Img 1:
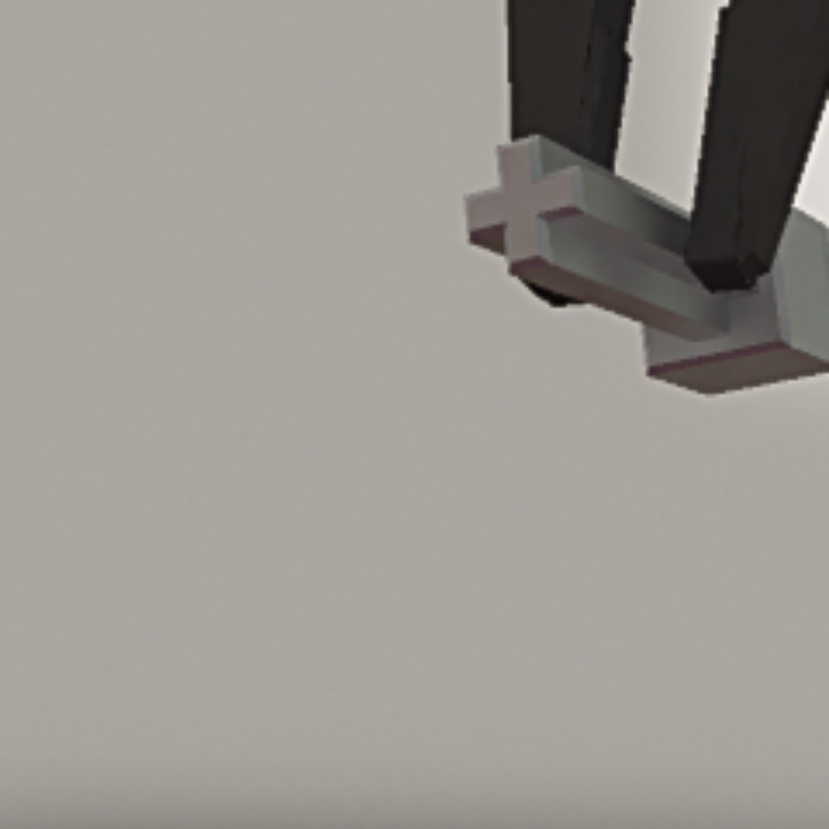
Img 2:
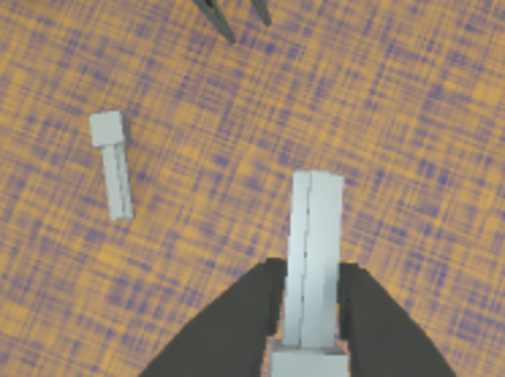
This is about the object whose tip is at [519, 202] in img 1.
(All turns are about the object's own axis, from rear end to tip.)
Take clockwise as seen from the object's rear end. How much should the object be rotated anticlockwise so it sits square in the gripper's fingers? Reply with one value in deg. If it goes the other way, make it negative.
7
